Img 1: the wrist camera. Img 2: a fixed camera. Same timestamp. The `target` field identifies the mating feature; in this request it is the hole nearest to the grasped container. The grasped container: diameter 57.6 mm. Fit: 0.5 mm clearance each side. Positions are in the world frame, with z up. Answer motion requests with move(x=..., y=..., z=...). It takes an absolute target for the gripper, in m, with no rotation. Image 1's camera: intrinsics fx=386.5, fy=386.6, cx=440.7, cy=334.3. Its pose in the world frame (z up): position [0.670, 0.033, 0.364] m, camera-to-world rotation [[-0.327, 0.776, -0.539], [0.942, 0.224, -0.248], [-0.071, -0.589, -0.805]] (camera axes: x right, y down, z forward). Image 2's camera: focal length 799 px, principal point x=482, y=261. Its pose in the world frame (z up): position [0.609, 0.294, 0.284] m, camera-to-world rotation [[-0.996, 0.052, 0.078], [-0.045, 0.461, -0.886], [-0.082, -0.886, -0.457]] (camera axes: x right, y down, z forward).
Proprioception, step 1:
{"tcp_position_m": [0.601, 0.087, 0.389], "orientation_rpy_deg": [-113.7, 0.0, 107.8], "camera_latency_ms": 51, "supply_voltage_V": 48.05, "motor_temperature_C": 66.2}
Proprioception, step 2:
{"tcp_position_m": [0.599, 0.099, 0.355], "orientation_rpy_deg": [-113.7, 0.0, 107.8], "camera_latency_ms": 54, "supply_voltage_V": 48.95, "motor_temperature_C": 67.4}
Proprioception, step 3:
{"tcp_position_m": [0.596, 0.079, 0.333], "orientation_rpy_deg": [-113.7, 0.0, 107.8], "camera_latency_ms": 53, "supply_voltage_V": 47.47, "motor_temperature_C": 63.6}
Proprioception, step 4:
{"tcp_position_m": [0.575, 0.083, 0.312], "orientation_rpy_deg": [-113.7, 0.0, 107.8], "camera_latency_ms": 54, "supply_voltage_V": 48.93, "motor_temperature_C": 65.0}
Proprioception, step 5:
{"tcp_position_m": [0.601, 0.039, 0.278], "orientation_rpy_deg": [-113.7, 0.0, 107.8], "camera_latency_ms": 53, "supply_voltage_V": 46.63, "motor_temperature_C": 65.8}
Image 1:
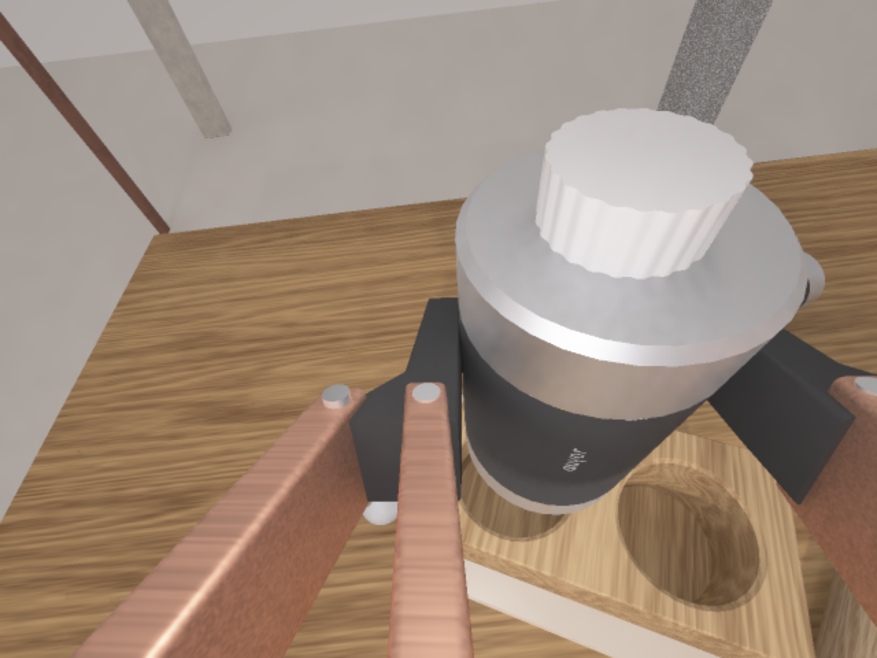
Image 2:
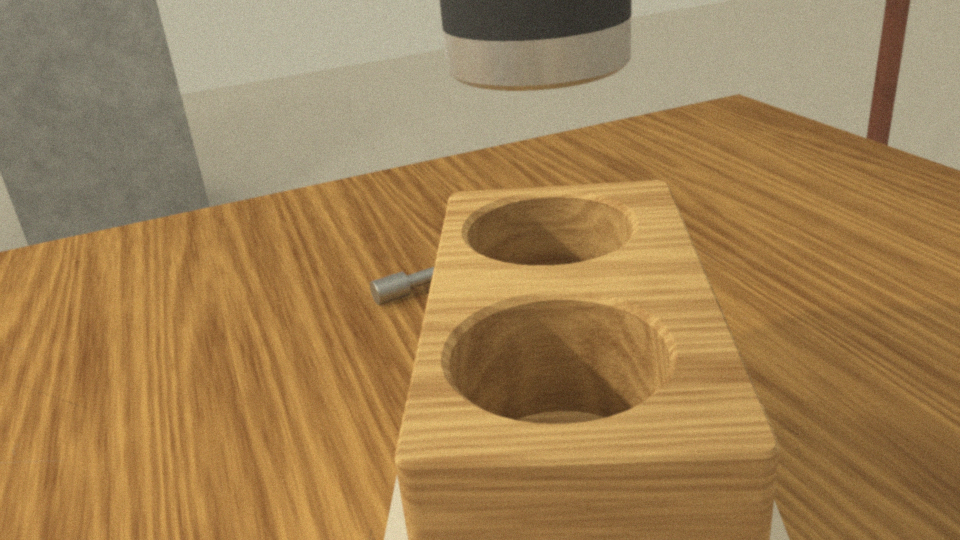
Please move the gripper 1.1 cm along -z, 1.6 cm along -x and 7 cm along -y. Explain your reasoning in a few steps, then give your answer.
Now at [0.601, 0.039, 0.278]
Move by [-0.016, -0.070, -0.011]
x: 0.601 - 0.016 = 0.585
y: 0.039 - 0.070 = -0.031
z: 0.278 - 0.011 = 0.267
Final answer: move(x=0.585, y=-0.031, z=0.267)

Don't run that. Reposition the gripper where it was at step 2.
move(x=0.599, y=0.099, z=0.355)

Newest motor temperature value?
65.8 C

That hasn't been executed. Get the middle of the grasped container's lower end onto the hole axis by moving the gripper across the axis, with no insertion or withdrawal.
move(x=0.600, y=0.033, z=0.278)
